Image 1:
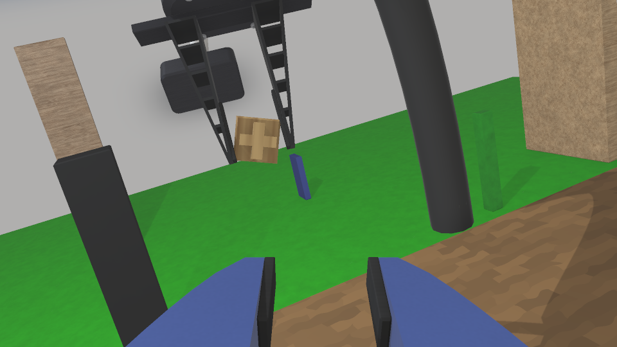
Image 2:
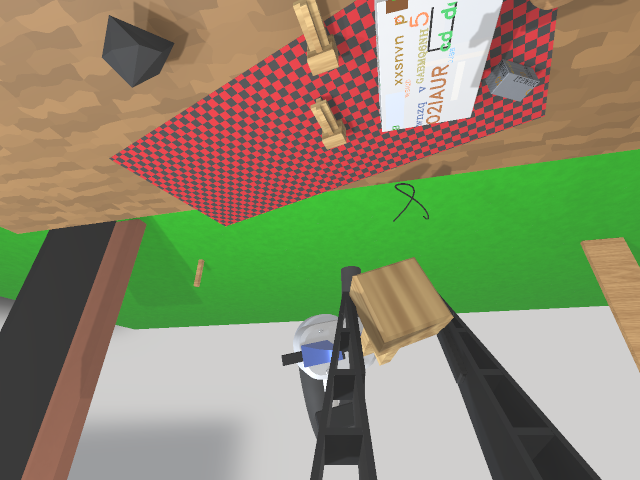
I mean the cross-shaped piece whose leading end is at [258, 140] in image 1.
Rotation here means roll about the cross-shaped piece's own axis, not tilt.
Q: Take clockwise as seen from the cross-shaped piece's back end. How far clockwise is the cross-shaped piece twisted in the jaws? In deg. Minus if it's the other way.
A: -19
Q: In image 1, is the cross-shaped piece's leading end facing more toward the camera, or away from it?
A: toward
